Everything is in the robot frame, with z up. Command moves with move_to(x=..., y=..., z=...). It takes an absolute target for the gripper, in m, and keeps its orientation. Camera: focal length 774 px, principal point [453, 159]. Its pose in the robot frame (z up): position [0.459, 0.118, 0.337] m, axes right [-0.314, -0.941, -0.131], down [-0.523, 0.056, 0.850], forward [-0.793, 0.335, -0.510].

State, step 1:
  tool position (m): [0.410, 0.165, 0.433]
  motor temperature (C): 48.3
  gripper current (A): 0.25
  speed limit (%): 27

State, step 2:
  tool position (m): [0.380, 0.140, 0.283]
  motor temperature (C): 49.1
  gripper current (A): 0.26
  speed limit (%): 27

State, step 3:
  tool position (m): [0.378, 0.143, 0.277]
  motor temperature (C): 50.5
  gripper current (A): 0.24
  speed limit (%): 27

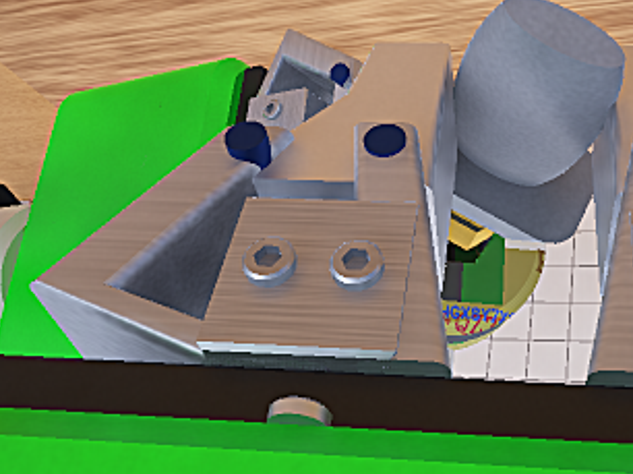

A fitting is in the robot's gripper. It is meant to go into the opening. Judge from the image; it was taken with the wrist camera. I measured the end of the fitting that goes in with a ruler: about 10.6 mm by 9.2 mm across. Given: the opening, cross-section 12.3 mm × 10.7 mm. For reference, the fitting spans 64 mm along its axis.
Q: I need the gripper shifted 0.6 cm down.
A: move_to(x=0.378, y=0.143, z=0.271)
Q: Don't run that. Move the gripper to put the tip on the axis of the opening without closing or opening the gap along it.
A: move_to(x=0.378, y=0.143, z=0.277)
